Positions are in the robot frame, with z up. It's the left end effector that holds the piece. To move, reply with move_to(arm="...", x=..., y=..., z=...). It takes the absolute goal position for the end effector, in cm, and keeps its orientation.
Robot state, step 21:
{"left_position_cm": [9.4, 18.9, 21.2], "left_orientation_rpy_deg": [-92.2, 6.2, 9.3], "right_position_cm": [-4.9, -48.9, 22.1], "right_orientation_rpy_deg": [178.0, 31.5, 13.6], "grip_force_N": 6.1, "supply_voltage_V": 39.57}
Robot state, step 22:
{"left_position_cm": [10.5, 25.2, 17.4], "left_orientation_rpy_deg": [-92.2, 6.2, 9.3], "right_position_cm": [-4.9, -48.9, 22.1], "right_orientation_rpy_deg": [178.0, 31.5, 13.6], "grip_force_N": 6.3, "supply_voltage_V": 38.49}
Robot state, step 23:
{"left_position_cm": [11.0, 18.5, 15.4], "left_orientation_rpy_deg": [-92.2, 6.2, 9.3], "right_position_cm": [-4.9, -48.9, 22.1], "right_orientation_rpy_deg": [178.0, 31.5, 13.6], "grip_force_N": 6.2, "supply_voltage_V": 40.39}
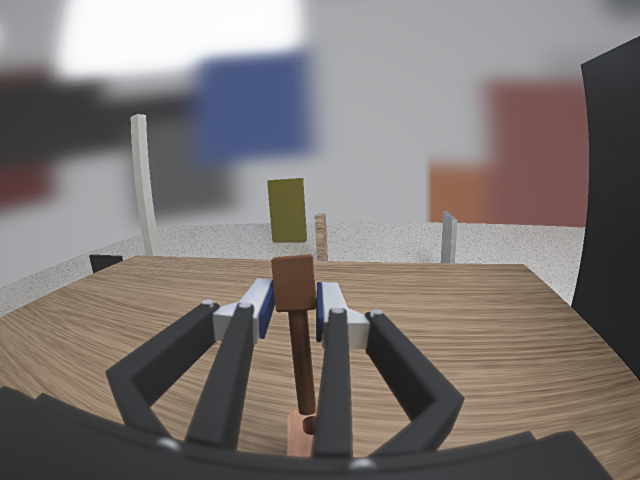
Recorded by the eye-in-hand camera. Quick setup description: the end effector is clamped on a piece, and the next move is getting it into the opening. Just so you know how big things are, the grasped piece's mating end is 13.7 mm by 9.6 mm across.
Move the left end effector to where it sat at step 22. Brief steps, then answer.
Now at [11.0, 18.5, 15.4]
Move by [-0.5, 6.7, 2.0]
x: 11.0 - 0.5 = 10.5
y: 18.5 + 6.7 = 25.2
z: 15.4 + 2.0 = 17.4
Answer: move_to(arm="left", x=10.5, y=25.2, z=17.4)

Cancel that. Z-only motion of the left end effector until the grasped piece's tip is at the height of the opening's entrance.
move_to(arm="left", x=11.0, y=18.5, z=13.9)
